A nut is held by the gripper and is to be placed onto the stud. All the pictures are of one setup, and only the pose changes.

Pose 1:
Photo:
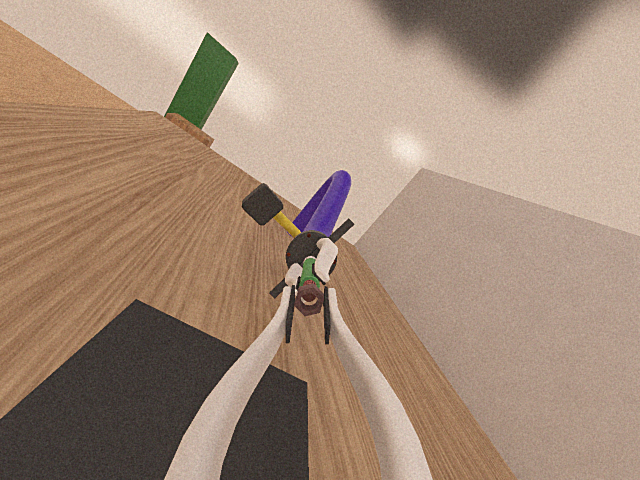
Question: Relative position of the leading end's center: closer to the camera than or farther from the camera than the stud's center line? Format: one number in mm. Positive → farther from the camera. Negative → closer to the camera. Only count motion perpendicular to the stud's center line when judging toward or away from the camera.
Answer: -0.1
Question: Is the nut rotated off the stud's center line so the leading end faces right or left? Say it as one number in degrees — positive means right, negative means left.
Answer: 0.0
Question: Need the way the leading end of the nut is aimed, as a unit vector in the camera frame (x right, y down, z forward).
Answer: [-0.03, -0.10, 0.99]
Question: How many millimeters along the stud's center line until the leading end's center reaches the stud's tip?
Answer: 4.3 mm

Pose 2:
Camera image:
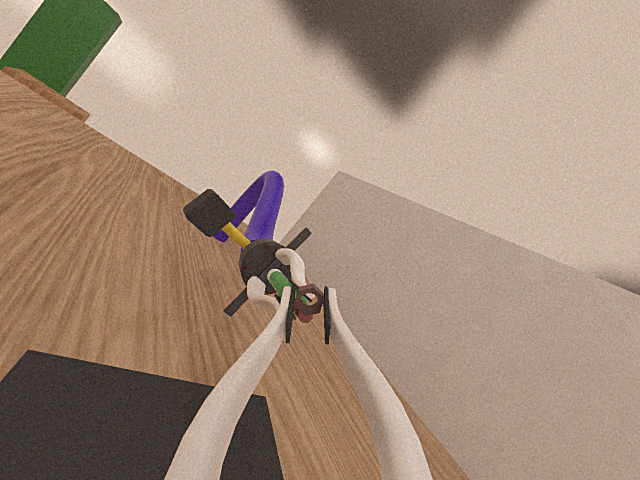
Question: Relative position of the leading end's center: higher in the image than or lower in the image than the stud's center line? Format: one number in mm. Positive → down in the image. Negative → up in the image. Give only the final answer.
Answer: -13.8
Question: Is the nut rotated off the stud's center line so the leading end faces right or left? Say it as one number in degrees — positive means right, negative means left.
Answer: 20.7
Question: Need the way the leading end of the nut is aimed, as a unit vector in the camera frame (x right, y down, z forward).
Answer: [-0.03, -0.10, 0.99]
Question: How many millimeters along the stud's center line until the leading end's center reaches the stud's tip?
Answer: 3.2 mm

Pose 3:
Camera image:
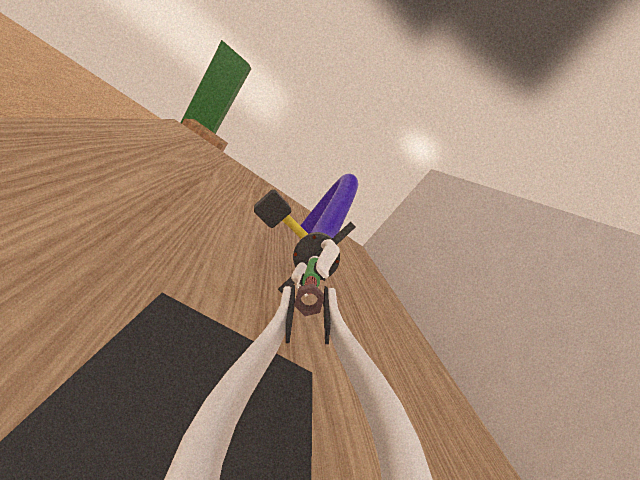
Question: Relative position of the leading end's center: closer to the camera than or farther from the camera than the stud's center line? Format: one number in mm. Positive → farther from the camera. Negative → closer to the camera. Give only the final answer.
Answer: -4.3
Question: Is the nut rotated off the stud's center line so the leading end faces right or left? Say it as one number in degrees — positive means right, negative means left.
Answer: -2.6
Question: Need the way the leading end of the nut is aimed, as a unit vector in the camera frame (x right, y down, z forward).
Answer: [-0.03, -0.10, 0.99]
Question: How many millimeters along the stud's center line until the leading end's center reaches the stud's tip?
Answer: 30.2 mm

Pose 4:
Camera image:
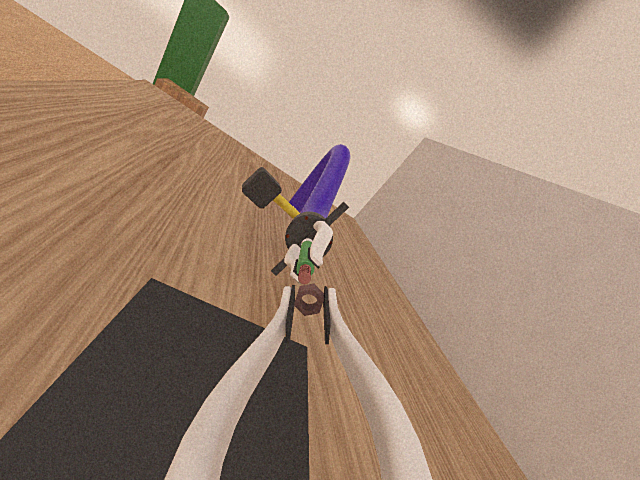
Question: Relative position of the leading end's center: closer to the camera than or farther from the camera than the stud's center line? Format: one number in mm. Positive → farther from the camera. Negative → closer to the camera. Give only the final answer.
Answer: -0.5
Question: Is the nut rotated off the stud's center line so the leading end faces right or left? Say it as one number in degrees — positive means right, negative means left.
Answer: 4.3
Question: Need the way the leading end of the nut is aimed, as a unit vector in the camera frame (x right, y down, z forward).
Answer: [0.05, -0.23, 0.97]
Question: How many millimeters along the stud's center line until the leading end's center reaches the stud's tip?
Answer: 28.8 mm

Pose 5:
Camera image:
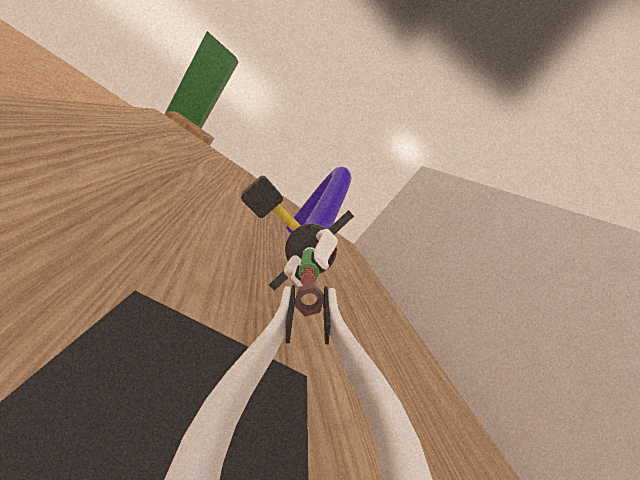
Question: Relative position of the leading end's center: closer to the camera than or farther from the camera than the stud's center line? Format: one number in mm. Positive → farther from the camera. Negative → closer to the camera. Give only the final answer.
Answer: 9.4
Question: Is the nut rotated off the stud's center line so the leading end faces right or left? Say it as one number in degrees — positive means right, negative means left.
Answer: -2.6
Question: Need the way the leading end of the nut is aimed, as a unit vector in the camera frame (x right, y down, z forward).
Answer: [-0.08, -0.12, 0.99]
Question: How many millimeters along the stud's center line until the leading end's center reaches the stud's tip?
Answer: 4.4 mm

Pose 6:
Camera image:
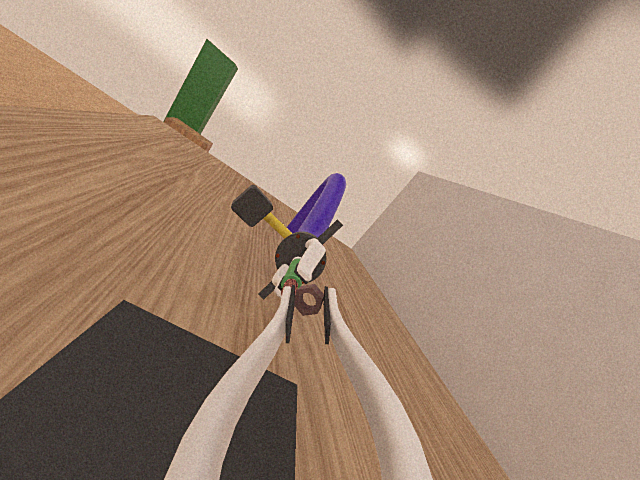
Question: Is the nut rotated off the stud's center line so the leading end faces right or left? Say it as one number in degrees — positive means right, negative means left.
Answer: 15.3
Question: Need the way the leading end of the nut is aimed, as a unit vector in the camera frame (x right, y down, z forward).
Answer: [0.24, -0.07, 0.97]
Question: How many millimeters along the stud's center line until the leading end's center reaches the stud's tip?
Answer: 5.5 mm
